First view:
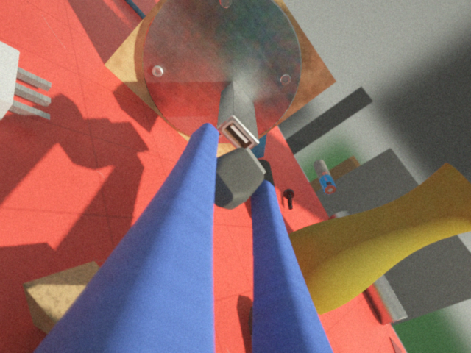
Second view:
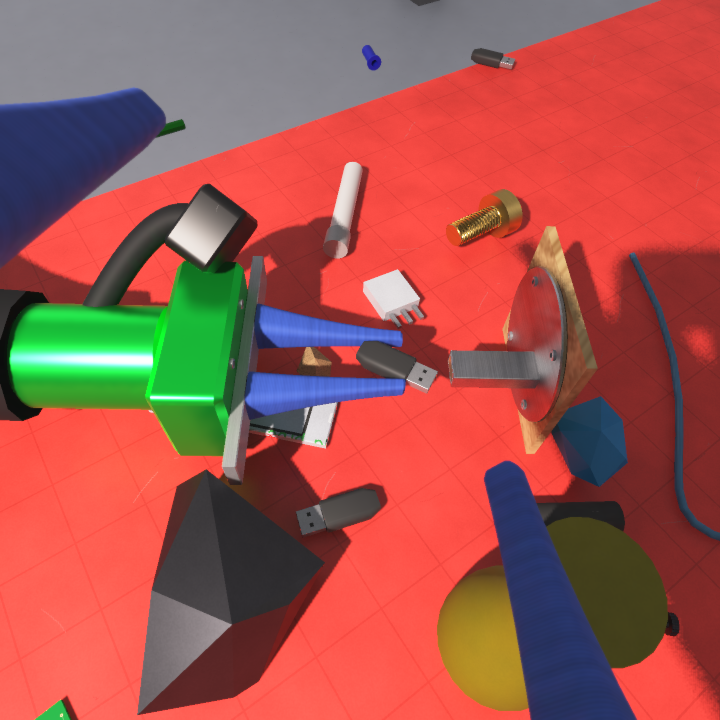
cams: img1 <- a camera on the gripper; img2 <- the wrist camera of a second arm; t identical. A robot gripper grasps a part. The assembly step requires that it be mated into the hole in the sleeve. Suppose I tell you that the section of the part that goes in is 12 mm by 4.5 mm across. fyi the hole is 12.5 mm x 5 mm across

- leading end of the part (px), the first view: (252, 162)
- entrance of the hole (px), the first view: (238, 136)
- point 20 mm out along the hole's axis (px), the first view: (238, 163)
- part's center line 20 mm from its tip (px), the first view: (238, 173)
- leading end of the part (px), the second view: (432, 382)
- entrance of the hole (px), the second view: (450, 368)
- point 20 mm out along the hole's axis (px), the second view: (410, 367)
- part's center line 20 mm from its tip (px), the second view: (395, 365)
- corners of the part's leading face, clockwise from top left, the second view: (438, 371), (436, 376), (427, 394), (428, 389)
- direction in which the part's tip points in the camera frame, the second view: [0.89, 0.41, -0.22]
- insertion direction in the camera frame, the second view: [1.00, 0.02, 0.04]
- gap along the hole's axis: 9.7 mm
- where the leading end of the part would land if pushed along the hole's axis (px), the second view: (452, 383)
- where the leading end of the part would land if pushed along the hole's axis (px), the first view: (251, 149)
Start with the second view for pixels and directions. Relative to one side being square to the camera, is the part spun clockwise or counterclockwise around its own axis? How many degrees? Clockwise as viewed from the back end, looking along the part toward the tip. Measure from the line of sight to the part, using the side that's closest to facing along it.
33° counterclockwise
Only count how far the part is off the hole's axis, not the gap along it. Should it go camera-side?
No.
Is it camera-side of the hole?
Yes.
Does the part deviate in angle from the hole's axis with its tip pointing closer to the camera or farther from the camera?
closer
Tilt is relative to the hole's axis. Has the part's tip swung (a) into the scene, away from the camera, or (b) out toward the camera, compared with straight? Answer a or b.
b
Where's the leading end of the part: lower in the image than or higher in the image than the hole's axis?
lower
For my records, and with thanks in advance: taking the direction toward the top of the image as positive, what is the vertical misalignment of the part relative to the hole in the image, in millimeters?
-7.1 mm
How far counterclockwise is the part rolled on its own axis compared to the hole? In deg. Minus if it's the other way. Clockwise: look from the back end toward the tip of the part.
0
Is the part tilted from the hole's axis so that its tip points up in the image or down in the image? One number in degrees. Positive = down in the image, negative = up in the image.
24
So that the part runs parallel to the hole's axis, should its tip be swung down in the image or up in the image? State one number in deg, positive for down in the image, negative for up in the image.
-24
